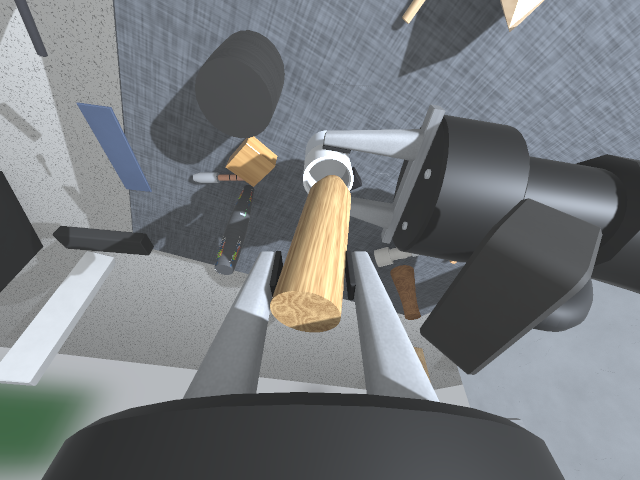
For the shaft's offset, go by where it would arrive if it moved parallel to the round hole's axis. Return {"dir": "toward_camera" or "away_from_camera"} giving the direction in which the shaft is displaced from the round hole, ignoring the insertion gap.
{"dir": "toward_camera"}

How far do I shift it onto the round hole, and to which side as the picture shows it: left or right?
2.1 mm to the left

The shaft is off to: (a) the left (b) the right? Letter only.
b

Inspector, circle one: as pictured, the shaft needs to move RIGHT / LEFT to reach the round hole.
Left

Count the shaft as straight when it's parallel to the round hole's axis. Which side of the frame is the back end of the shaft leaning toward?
Left
